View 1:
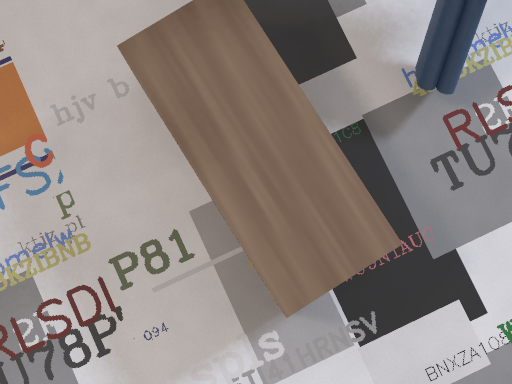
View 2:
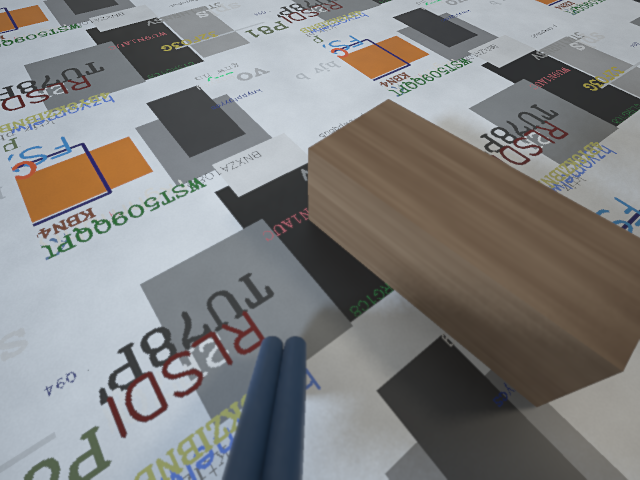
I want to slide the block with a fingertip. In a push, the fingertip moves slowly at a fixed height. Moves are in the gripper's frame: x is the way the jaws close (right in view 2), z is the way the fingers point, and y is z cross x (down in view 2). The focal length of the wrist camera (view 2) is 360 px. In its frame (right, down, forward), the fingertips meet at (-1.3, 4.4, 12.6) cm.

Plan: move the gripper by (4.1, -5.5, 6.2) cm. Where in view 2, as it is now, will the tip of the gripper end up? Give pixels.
(379, 194)

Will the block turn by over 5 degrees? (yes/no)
yes
